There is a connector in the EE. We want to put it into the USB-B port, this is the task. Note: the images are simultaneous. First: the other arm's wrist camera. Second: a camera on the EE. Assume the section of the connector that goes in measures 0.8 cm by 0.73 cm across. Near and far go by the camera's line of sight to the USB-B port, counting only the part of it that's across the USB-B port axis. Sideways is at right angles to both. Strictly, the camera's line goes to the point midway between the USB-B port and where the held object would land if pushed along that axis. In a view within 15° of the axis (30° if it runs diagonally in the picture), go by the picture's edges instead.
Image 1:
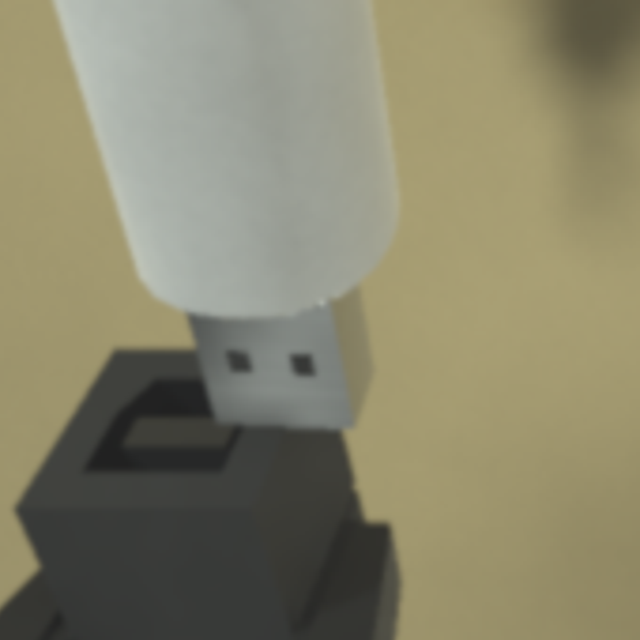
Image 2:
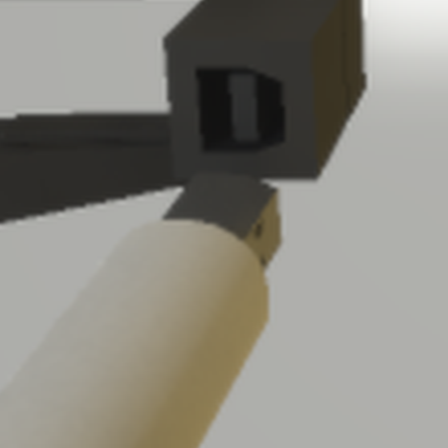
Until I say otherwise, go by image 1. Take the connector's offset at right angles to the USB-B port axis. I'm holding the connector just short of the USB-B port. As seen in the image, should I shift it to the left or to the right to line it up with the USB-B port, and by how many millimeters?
To the left, 7.5 mm
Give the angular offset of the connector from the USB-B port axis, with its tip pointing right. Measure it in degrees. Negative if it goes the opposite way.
-1
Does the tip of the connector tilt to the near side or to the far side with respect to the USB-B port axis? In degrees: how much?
5° to the far side
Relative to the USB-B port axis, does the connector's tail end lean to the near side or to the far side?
near side
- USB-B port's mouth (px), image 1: [178, 422]
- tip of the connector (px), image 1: [306, 380]
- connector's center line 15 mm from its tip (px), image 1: [265, 196]
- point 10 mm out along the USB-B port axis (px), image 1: [135, 301]
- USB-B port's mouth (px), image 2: [241, 110]
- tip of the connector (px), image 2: [241, 212]
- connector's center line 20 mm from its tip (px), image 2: [152, 345]
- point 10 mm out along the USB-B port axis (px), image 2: [208, 157]
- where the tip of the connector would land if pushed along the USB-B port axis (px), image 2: [250, 195]
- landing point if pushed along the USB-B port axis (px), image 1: [316, 418]
